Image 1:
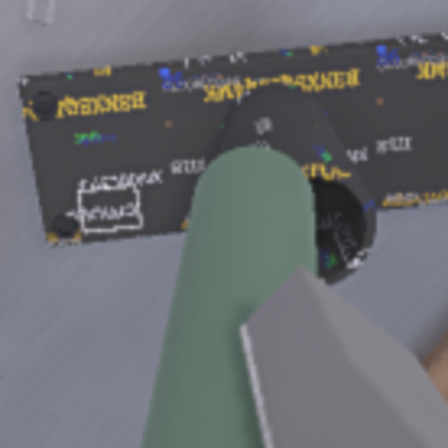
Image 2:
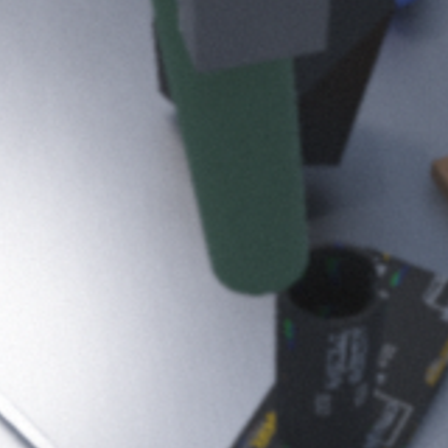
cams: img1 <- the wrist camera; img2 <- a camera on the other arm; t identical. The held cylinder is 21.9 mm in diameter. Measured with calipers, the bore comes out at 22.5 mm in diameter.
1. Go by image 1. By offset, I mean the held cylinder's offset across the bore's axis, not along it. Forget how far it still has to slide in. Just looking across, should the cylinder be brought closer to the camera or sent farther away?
farther away
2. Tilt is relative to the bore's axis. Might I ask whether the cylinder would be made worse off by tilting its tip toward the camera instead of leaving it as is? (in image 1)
No
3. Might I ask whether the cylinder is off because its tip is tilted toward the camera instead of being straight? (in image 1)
No
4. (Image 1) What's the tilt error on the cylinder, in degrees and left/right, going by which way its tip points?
8° right
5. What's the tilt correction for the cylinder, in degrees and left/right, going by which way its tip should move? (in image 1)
8° left
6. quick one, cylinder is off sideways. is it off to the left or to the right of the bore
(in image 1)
to the left
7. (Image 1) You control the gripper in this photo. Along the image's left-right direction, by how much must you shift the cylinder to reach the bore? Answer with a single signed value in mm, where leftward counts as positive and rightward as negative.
-8.7 mm
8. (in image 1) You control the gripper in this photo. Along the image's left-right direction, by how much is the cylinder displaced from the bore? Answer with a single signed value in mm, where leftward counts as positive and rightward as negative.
+8.7 mm
